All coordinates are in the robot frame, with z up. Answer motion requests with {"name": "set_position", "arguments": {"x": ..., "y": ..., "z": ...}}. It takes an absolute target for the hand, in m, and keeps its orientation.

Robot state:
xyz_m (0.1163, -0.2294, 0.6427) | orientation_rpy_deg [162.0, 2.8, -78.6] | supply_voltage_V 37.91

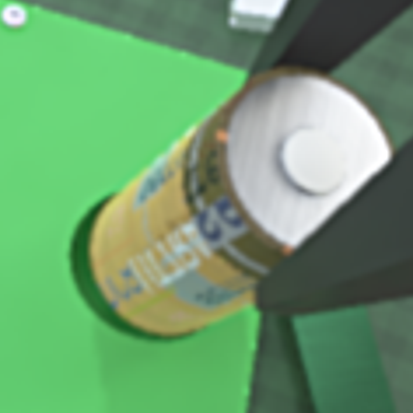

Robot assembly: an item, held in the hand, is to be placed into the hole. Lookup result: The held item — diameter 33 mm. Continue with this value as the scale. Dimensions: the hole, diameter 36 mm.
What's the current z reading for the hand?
0.6427 m

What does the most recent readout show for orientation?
[162.0, 2.8, -78.6]
